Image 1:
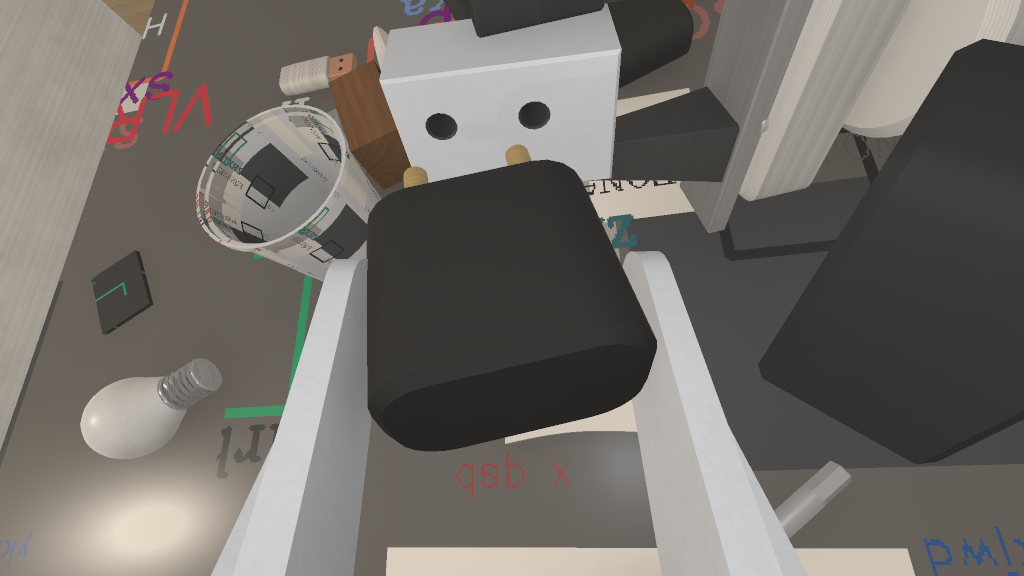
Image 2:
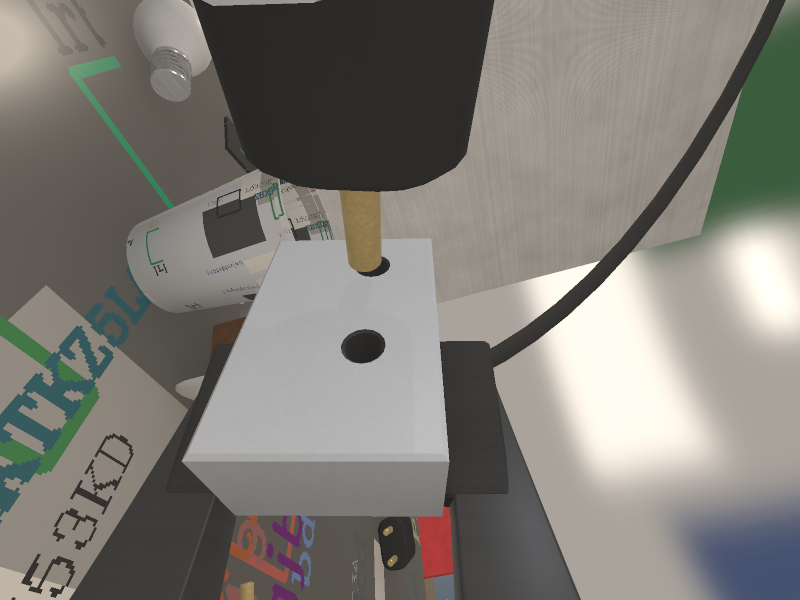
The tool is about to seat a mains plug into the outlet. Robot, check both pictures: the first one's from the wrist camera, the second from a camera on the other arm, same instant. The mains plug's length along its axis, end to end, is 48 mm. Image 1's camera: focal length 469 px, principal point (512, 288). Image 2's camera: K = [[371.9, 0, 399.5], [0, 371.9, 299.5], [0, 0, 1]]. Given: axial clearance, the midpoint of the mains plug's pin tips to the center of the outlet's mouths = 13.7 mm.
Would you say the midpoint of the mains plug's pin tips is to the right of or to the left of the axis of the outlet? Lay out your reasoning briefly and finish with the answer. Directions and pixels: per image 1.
Tip at (466, 164), outlet at (487, 121)
Gap along the axis ≈ 13.7 mm
Pushed straight in, it lands at (467, 118)
Its miss has a component of 20.3 px to the left
Scale that way ≈ 4.98 px/mm
Offset = 20.3 / 4.98 = 4.1 mm
Answer: Left
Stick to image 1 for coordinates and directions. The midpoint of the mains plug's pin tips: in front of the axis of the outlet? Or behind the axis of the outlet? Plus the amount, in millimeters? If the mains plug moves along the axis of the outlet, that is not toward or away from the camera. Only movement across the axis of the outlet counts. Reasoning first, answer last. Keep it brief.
Image 1: tip at (466, 164), outlet at (487, 121)
Image 2: tip at (370, 214), outlet at (368, 301)
Let g be the gap along the axis, d the offset away from image 1's camera, and s the offset to the right in image 1
s ≈ -4.1 mm
In image 1 it looks 7.4 mm out along the axis: 0.58 g + 0.81 d + 0.03 s = 7.4
In image 2 it looks 1.9 mm across the axis (right is positive): -0.94 d - 0.34 s = 1.9
Solving: g = 13.7 mm, d = -0.5 mm
Answer: In front, 0.5 mm
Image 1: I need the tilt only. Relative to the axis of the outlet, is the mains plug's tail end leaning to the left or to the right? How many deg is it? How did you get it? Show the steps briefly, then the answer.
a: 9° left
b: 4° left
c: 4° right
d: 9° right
Tip at (466, 164)
30 mm back along its center line: (494, 287)
If it were straight, that would be at (462, 300)
The difference has a component of 31.8 px to the right
At about 6.86 px/mm, that's 31.8 / 6.86 = 4.6 mm
Its tail end leans asin(4.6 / 30) = 9° that way, so its tip points to the left
Answer: d
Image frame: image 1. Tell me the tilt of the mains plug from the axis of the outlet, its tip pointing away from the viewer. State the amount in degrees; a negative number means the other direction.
+5
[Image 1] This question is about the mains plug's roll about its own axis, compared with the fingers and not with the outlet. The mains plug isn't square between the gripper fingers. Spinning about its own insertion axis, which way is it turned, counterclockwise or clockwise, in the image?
counterclockwise
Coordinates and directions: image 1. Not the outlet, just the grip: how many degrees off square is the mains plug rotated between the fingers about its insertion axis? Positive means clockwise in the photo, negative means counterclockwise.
-6°
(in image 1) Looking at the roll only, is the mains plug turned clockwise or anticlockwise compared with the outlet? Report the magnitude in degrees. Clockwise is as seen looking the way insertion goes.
Clockwise, 1°
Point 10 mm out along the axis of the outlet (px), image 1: (487, 154)
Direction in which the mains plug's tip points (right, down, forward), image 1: [-0.20, -0.76, 0.62]
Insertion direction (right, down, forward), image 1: [-0.04, -0.82, 0.57]
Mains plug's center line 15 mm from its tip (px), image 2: (365, 111)
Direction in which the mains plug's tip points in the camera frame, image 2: [-0.03, 0.61, 0.79]
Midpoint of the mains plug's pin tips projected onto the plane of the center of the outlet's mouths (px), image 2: (377, 285)
